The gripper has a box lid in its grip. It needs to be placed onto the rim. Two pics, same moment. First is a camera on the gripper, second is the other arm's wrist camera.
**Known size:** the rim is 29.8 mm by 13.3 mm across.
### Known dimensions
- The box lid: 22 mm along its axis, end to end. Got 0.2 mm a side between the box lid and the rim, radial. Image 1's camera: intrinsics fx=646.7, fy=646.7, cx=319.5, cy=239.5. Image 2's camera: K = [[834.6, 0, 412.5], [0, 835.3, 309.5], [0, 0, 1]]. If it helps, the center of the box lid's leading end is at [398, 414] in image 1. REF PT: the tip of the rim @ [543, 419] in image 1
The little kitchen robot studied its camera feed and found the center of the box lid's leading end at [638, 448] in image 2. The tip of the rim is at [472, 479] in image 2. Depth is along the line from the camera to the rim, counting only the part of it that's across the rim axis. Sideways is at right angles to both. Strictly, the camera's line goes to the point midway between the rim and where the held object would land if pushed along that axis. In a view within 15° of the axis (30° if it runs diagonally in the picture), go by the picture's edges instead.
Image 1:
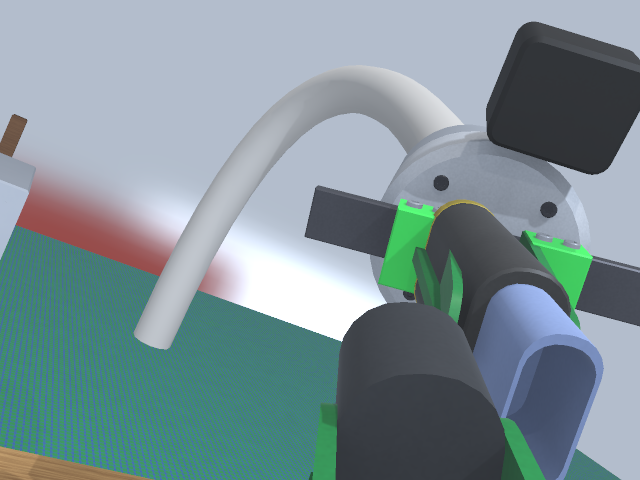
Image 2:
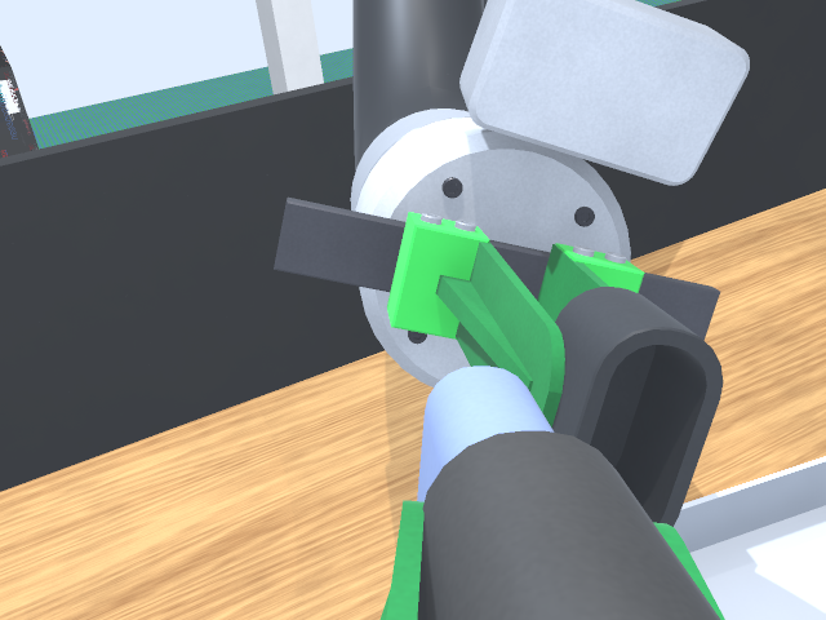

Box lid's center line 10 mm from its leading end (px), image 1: [404, 454]
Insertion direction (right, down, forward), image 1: [0.04, -0.25, 0.97]
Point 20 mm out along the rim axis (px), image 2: [450, 414]
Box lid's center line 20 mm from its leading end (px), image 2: [594, 394]
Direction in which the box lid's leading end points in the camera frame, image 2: [0.09, 0.27, -0.96]
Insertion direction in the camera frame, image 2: [0.09, 0.28, -0.95]
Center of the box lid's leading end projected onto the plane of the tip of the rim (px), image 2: [664, 481]
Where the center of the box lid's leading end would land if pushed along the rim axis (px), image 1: [394, 384]
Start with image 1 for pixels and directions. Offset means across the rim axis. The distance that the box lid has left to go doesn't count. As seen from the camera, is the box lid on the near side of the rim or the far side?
near
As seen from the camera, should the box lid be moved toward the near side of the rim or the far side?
far
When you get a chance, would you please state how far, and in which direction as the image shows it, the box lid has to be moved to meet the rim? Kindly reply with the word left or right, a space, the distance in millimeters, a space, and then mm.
right 20.3 mm
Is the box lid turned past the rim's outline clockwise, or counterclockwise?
counterclockwise
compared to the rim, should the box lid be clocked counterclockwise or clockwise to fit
clockwise
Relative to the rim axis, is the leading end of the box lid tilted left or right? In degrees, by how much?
0°
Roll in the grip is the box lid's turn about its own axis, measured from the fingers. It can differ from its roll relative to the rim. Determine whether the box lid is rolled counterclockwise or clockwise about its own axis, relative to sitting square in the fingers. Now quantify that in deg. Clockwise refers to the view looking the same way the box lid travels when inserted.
Counterclockwise, 1°
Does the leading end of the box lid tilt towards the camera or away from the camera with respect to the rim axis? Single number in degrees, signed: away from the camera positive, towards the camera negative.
0
